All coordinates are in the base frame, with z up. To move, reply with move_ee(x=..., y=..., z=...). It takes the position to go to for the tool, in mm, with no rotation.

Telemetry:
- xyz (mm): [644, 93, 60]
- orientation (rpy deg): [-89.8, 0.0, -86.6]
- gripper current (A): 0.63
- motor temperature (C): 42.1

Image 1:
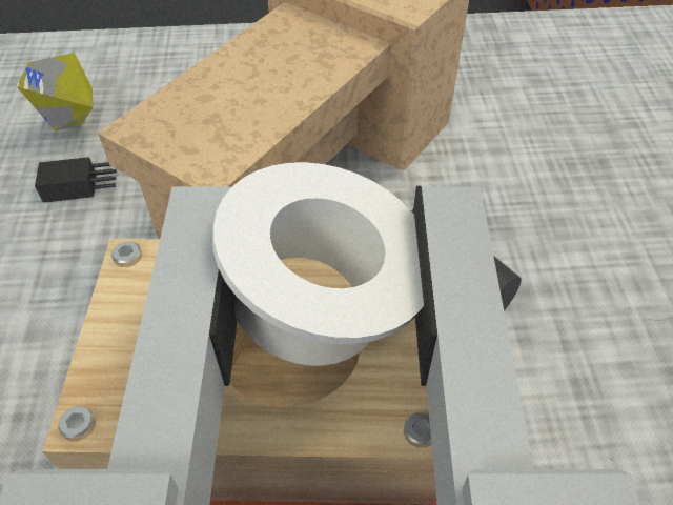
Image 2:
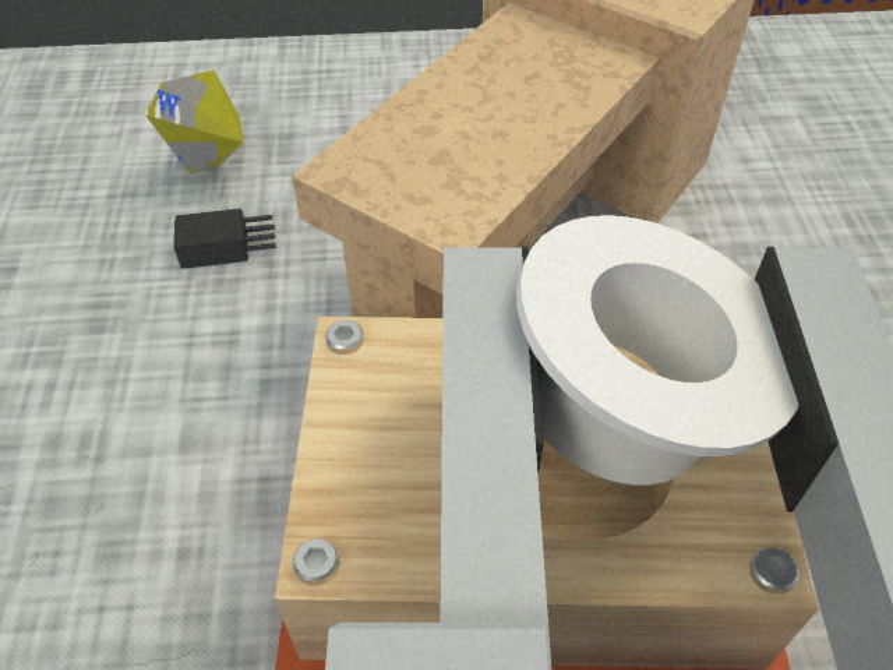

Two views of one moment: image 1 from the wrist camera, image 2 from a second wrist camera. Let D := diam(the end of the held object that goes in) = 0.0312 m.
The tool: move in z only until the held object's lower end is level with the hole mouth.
move_ee(x=644, y=93, z=48)

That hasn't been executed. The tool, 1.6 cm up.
move_ee(x=644, y=93, z=76)
